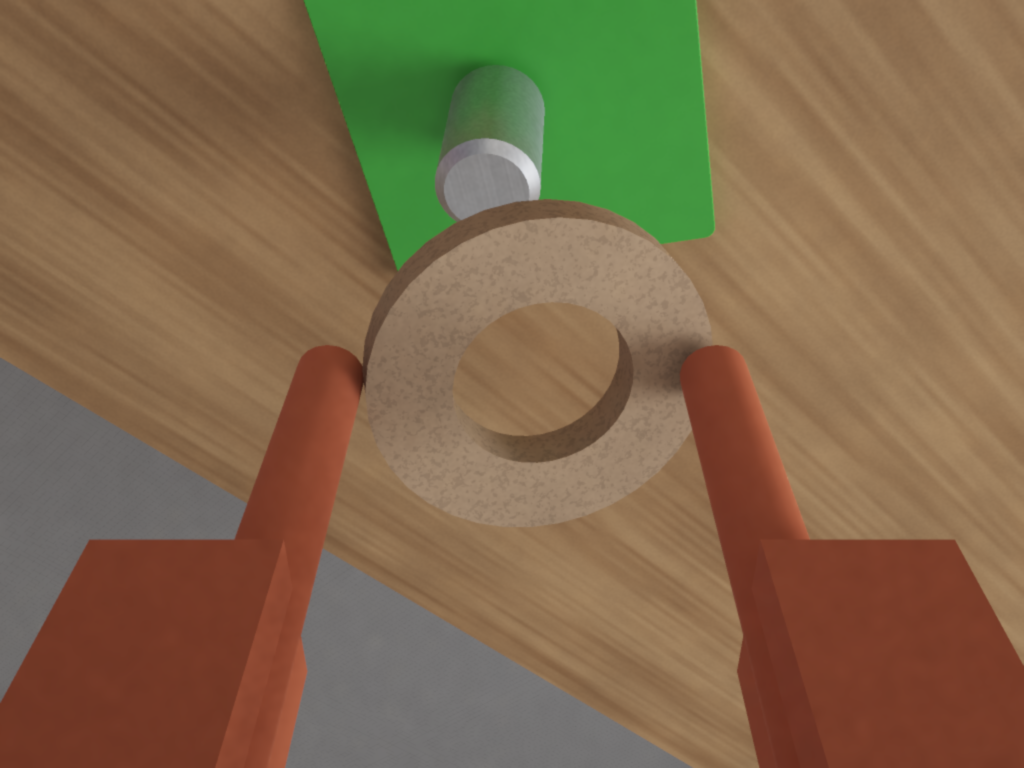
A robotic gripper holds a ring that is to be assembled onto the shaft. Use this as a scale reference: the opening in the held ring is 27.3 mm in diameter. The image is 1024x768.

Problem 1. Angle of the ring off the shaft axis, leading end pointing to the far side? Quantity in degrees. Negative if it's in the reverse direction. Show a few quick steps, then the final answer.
Leading end at (533, 361)
10 mm back along its center line: (547, 394)
If it were straight, that would be at (531, 405)
The difference has a component of 10.7 px to the near side
At about 5.05 px/mm, that's 10.7 / 5.05 = 2.1 mm
Its back end leans asin(2.1 / 10) = 12° that way, so its leading end points to the far side
Answer: 12

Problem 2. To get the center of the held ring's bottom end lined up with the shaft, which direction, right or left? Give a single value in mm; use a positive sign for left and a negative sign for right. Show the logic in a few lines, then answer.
Leading end at (533, 361), shaft at (486, 192)
Gap along the axis ≈ 49.2 mm
Pushed straight on, it lands at (542, 194)
Its miss has a component of 55.4 px right
Scale that way ≈ 5.23 px/mm
Offset = 55.4 / 5.23 = 10.6 mm
Answer: 10.6

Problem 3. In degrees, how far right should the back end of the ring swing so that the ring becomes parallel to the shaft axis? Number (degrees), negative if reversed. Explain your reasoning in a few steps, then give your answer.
Leading end at (533, 361)
10 mm back along its center line: (547, 394)
If it were straight, that would be at (531, 405)
The difference has a component of 14.8 px right
At about 6.85 px/mm, that's 14.8 / 6.85 = 2.2 mm
Its back end leans asin(2.2 / 10) = 13° that way, so its leading end points left
Answer: -13
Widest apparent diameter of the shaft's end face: 86 px
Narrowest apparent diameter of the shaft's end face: 74 px
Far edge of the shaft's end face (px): (484, 228)
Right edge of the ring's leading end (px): (692, 359)
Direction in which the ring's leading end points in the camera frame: [-0.19, -0.50, 0.84]
